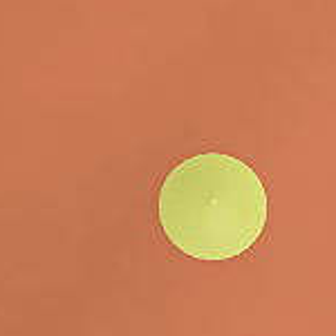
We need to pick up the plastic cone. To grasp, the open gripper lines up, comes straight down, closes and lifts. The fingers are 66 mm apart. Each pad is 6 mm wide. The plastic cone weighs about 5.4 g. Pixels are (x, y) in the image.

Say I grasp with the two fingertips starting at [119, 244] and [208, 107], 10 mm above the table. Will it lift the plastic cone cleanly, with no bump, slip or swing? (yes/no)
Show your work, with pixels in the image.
Way in: clear.
Between the pads: nothing. They close 9 mm short of it.
Answer: no
